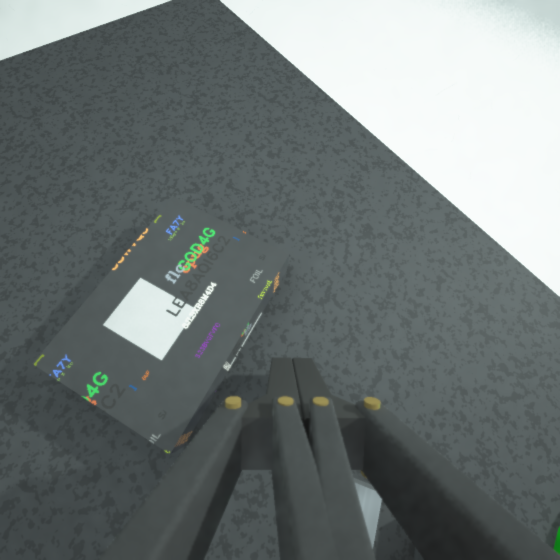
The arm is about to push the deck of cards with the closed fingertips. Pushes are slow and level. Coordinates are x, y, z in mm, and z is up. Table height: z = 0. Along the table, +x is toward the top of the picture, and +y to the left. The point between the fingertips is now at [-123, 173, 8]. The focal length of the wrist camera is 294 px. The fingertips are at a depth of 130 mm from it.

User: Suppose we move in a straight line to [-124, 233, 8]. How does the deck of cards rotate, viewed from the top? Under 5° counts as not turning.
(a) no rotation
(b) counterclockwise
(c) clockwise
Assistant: c
